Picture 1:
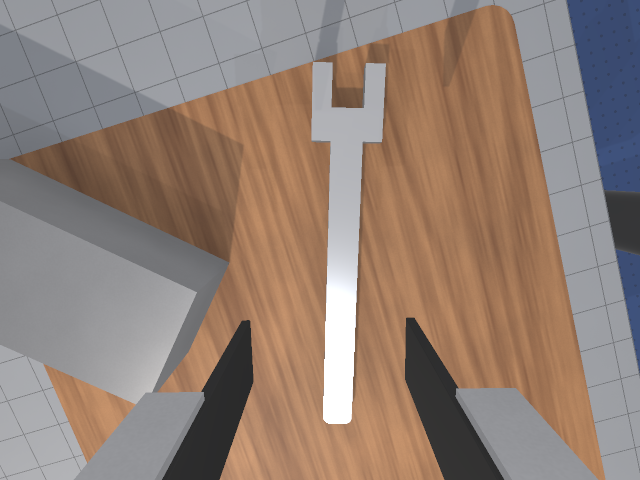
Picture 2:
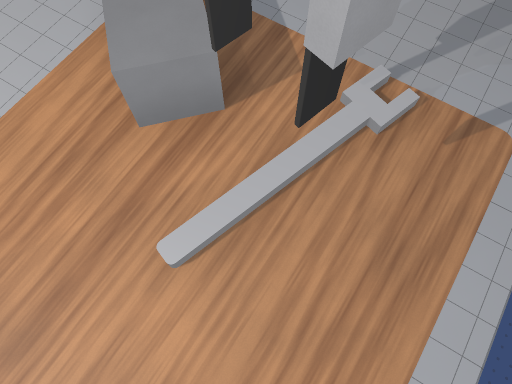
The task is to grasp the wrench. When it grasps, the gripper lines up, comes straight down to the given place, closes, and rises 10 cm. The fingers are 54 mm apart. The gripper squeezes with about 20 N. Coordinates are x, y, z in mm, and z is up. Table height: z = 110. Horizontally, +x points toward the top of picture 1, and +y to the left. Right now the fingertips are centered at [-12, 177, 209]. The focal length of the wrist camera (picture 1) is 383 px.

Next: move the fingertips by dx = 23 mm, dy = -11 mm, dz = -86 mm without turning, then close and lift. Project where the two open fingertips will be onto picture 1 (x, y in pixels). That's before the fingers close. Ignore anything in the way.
[299, 244] and [395, 242]

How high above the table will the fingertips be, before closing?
13 mm

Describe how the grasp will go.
The fingers miss it, and close on air.

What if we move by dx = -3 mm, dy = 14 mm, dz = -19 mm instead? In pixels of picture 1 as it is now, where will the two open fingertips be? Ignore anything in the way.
[226, 336] and [359, 334]

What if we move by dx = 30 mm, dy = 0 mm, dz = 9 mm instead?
[244, 273] and [414, 270]

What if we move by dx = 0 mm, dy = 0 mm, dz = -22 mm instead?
[262, 326] and [393, 324]

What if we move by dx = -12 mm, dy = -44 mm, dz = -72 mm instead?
[359, 311] and [458, 309]

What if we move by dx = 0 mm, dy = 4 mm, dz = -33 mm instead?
[258, 316] and [381, 314]

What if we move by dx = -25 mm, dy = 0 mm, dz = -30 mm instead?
[266, 372] and [388, 370]

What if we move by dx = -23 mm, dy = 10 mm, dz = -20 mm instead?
[238, 380] and [367, 378]

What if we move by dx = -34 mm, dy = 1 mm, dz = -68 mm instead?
[275, 353] and [375, 351]
